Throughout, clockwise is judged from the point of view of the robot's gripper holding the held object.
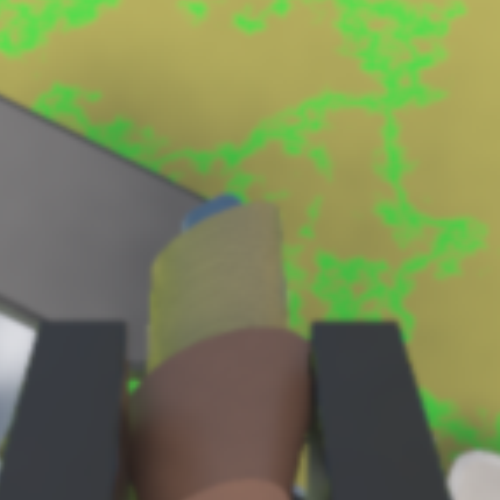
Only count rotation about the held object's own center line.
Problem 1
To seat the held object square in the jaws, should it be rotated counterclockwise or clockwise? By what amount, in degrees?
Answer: Clockwise, 31°
